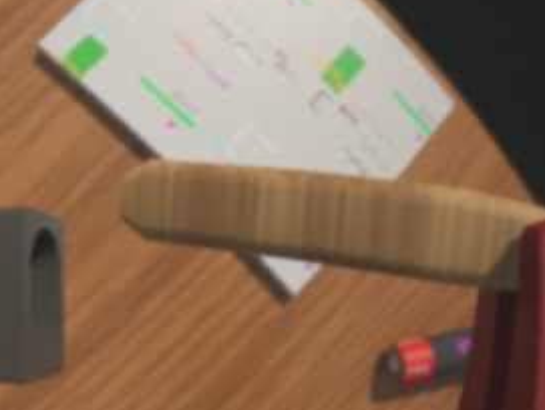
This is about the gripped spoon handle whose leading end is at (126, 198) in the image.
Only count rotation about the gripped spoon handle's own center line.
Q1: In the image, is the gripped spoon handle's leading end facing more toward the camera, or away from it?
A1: Away
